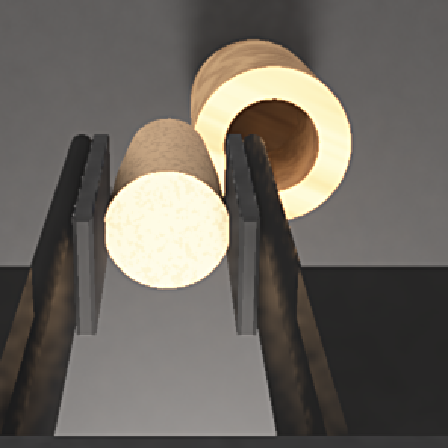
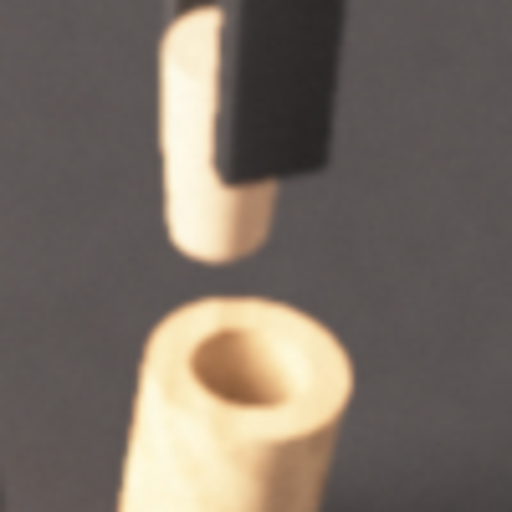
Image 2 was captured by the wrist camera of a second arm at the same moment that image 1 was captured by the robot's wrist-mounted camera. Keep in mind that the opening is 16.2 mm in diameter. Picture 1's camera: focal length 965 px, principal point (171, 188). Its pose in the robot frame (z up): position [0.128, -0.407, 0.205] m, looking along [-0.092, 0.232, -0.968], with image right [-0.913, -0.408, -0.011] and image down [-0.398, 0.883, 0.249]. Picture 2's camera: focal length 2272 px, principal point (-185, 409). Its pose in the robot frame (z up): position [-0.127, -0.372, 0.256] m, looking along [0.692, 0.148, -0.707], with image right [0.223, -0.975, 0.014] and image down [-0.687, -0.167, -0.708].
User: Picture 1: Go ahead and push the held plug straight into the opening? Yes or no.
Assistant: No. Swing the held plug's tail end 6° toward the top of the picture, pivoting on its tip. Move the held plug 17.3 mm to the right. Then push it straight in.
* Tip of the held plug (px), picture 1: (167, 156)
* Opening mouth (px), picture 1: (271, 145)
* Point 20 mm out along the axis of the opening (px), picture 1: (283, 173)
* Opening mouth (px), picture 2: (247, 367)
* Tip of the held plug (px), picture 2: (219, 227)
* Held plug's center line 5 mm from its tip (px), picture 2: (221, 199)
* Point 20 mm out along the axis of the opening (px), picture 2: (271, 255)
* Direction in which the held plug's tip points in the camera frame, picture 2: [0.08, 0.68, 0.72]
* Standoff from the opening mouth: 10.2 mm
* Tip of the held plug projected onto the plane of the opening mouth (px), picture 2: (209, 282)
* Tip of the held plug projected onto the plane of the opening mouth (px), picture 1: (168, 143)
